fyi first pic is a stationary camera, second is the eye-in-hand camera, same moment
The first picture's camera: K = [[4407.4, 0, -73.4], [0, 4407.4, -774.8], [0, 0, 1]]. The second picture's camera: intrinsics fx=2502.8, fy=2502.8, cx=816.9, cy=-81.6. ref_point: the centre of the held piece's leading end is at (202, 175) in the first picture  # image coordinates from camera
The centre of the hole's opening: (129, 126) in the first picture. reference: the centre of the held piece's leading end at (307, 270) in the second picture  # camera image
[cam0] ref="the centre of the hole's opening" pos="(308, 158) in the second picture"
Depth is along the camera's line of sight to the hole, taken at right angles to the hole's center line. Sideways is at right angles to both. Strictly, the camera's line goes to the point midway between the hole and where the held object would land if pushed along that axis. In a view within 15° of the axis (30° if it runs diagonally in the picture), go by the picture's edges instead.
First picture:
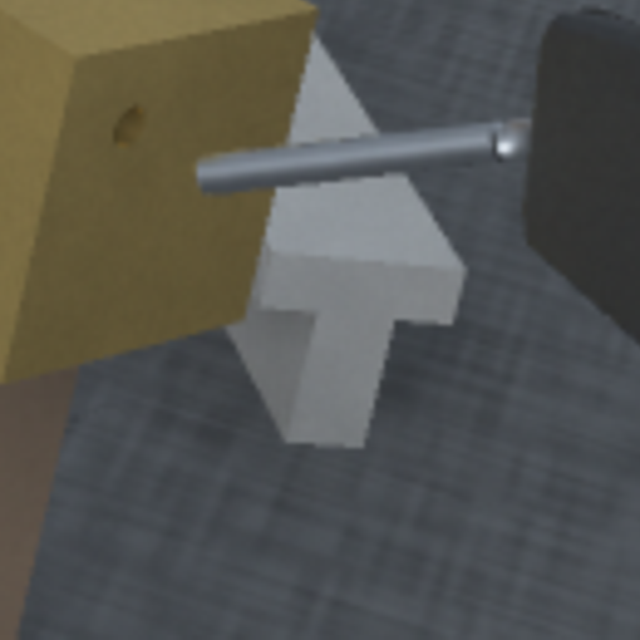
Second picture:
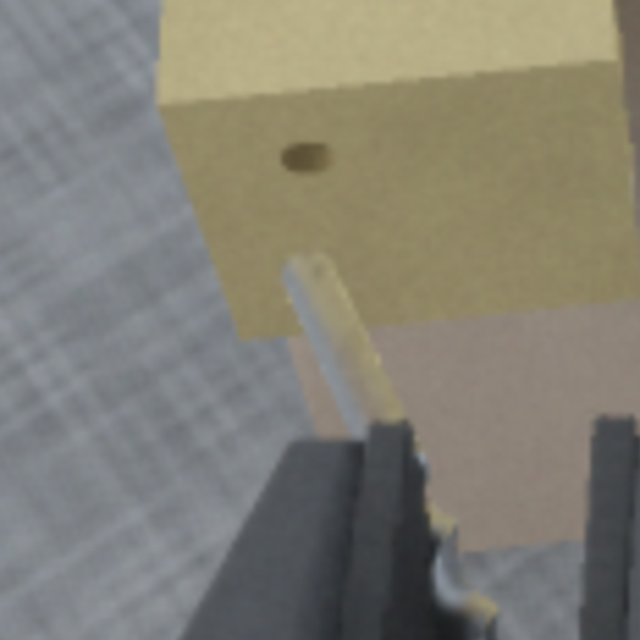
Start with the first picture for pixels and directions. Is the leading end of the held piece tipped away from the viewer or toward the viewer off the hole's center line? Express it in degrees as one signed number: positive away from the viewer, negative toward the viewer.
0
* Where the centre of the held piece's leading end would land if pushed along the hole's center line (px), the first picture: (128, 128)
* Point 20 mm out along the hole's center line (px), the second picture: (305, 434)
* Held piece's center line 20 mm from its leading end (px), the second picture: (377, 423)
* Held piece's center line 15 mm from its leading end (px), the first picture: (372, 156)
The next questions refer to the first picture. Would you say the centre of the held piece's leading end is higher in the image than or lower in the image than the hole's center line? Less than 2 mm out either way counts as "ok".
ok
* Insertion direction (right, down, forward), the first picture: [-0.66, -0.30, 0.69]
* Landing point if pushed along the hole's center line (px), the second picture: (308, 159)
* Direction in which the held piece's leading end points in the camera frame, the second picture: [-0.37, -0.30, 0.88]
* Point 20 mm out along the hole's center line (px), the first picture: (307, 241)
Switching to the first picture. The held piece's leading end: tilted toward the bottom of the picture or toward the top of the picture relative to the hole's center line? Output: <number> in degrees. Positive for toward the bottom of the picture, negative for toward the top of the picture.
34
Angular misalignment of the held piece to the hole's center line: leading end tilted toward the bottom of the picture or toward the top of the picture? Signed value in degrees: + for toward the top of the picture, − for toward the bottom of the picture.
-34
